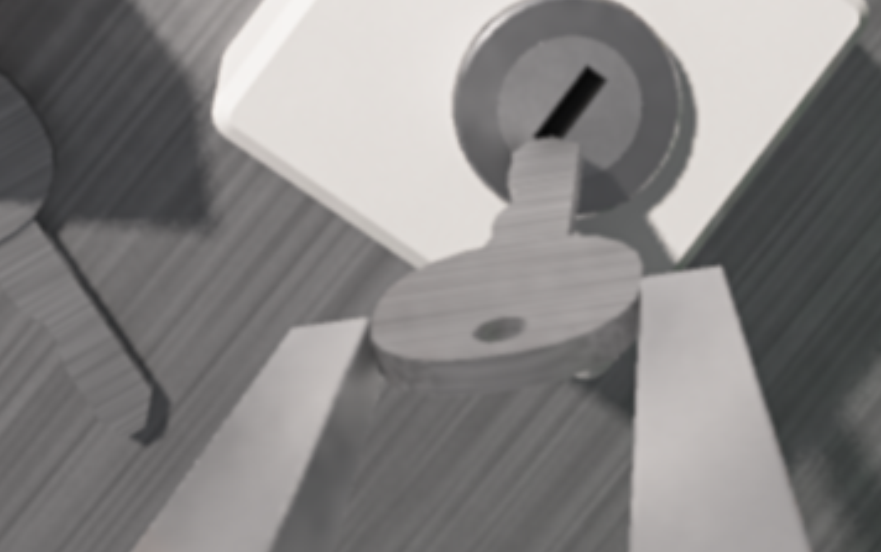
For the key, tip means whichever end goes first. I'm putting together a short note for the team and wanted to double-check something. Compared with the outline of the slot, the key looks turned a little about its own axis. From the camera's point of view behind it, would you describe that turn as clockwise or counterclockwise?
Clockwise
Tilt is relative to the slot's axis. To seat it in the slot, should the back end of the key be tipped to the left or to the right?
right
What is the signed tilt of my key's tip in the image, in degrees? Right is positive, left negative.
12°
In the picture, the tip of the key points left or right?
right
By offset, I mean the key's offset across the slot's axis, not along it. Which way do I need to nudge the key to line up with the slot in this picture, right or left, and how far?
Right, 2.8 mm
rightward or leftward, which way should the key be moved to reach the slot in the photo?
rightward
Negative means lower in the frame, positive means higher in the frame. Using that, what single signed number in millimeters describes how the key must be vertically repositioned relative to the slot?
+3.6 mm
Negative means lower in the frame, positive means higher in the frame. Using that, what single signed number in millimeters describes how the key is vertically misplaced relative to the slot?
-3.6 mm
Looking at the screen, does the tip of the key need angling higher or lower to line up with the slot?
Lower
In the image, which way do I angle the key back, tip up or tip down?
Tip down
